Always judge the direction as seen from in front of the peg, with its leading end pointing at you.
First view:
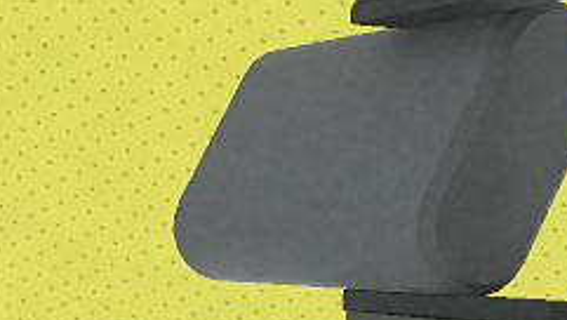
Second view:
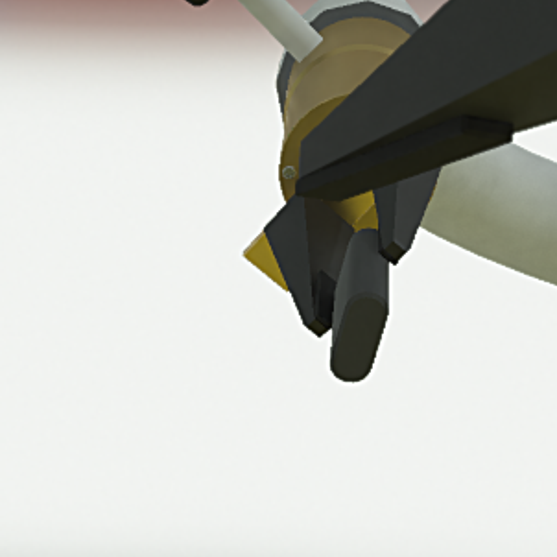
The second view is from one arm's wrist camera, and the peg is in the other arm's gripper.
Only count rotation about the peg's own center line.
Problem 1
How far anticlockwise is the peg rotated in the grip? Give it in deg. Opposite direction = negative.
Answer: +27.9
